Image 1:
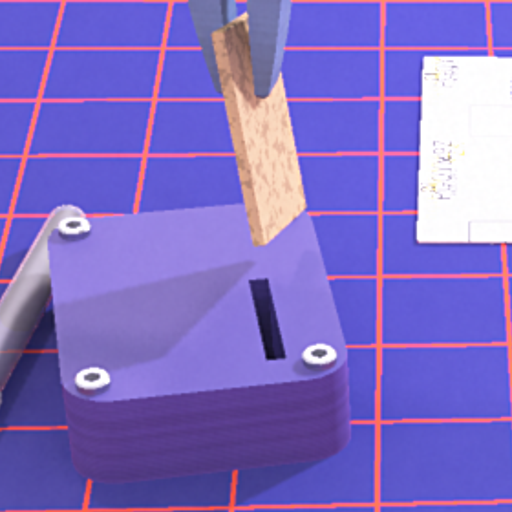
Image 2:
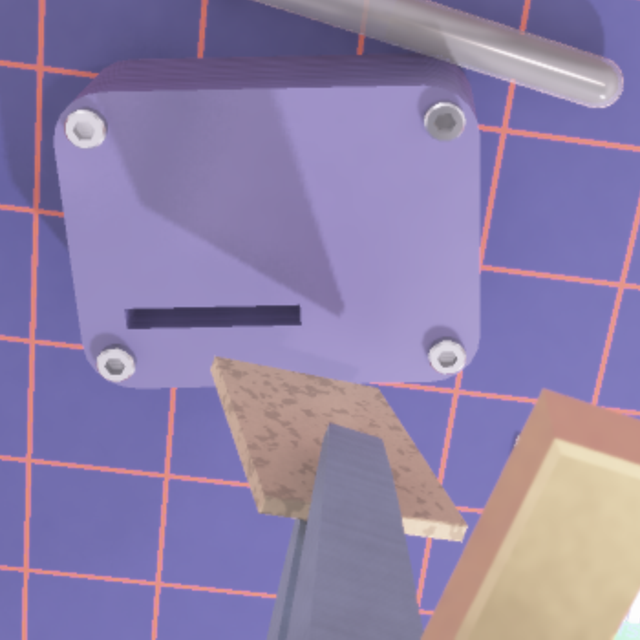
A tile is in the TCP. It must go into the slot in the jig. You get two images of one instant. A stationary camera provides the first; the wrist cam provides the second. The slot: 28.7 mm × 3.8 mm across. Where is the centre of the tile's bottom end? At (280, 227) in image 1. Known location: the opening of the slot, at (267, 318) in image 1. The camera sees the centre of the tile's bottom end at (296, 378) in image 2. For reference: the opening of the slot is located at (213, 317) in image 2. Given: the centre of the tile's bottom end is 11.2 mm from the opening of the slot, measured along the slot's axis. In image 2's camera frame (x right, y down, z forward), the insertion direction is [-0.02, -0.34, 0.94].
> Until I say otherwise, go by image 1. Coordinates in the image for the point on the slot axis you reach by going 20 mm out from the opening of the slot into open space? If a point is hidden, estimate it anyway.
(260, 227)
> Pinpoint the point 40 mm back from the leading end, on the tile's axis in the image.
(240, 20)
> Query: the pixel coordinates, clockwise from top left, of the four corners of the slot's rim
(248, 280), (267, 278), (286, 358), (266, 360)
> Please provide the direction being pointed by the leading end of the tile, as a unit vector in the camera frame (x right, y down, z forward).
[0.12, 0.93, 0.35]
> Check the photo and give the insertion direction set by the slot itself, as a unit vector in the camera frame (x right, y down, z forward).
[-0.05, 0.80, 0.60]
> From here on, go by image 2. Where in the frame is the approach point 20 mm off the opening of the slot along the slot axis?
(190, 384)
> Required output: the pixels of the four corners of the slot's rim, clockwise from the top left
(124, 308), (300, 304), (301, 325), (126, 329)
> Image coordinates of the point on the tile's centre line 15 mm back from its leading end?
(318, 423)
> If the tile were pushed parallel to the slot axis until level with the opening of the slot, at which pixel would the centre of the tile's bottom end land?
(302, 341)
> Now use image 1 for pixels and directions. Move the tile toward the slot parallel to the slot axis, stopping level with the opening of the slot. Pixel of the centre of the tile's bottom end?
(283, 276)
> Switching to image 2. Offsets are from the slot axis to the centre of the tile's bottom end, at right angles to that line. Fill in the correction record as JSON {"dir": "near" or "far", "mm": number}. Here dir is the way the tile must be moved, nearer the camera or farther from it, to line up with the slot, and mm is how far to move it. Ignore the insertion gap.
{"dir": "near", "mm": 0.7}
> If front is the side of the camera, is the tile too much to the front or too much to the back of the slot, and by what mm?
Too much to the back, 0.7 mm.
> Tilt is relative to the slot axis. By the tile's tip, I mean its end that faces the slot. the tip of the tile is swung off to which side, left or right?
left
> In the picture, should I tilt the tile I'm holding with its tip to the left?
No
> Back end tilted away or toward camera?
toward
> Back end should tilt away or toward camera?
away
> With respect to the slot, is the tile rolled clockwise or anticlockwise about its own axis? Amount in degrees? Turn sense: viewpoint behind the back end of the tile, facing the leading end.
Clockwise, 22°
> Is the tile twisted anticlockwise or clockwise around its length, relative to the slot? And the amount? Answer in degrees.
Clockwise, 22°
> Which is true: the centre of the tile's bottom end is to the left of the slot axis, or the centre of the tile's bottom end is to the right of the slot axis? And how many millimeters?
Right, 15.2 mm
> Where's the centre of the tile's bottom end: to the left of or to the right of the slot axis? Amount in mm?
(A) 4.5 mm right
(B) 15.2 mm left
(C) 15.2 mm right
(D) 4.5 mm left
C
